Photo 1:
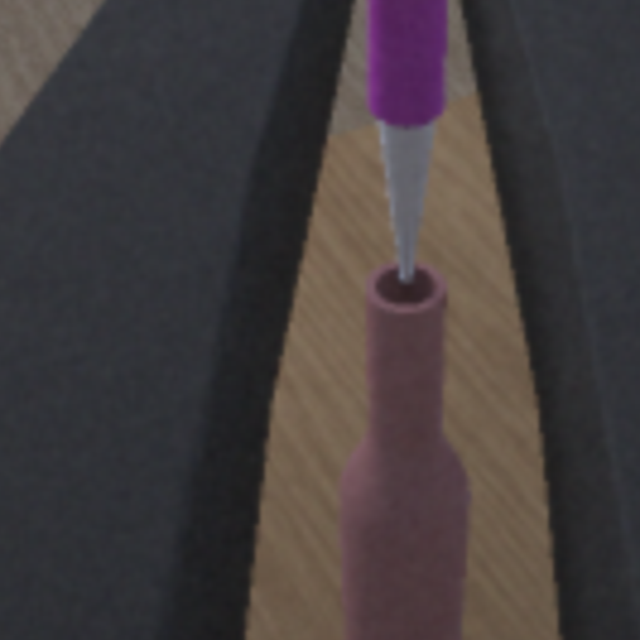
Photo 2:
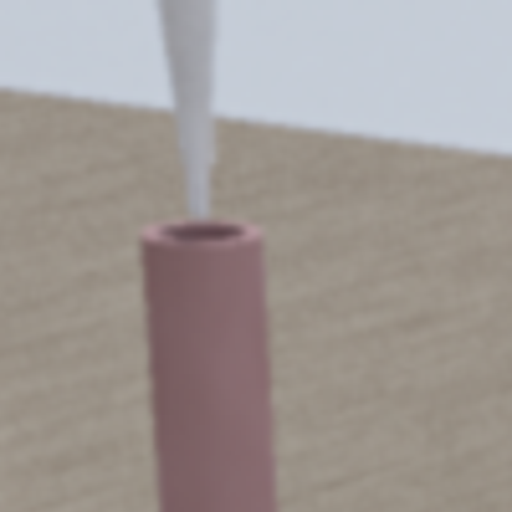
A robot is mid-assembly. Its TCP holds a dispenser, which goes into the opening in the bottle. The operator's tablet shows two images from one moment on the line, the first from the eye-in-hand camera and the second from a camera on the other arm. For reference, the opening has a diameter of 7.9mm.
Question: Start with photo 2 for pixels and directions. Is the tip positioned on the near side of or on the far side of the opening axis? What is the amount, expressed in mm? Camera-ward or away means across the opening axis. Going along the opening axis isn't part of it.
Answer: 0.0 mm
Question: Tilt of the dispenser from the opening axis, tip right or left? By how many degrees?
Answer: 0°
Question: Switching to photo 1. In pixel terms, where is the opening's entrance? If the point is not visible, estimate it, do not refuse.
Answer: (406, 285)
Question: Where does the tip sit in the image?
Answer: (406, 279)
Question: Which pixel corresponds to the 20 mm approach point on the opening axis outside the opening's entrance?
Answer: (406, 168)
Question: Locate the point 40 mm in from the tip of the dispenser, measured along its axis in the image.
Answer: (407, 23)
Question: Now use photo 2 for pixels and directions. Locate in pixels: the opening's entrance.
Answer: (201, 231)
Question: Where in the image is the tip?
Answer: (200, 217)
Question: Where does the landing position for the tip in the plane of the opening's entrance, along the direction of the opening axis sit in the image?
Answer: (201, 232)
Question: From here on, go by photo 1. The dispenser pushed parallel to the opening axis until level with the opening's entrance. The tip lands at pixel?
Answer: (406, 286)
